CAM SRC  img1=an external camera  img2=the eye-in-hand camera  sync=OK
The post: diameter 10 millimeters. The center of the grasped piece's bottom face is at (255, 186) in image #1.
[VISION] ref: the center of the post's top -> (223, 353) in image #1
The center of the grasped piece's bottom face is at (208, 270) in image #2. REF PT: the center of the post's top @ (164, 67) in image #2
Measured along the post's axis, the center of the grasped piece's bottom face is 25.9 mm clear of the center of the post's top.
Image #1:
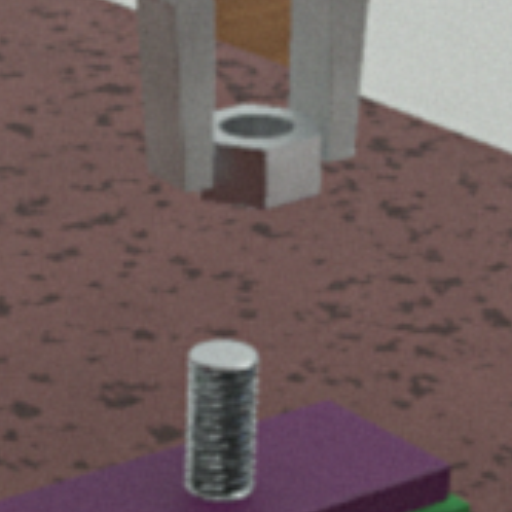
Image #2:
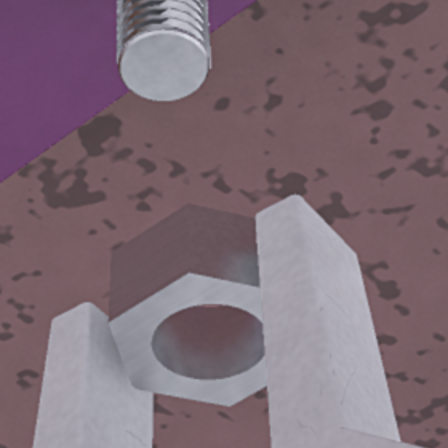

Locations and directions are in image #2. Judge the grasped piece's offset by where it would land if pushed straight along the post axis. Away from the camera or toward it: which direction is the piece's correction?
Toward the camera.
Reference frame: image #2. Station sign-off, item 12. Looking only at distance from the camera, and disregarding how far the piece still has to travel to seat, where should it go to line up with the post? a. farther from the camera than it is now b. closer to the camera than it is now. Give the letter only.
b
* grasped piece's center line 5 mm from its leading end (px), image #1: (255, 151)
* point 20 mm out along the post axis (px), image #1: (228, 219)
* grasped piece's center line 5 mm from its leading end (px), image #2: (209, 312)
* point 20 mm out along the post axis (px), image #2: (167, 203)
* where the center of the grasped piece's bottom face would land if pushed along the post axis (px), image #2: (198, 89)
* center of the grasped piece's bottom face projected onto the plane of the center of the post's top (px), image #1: (248, 363)
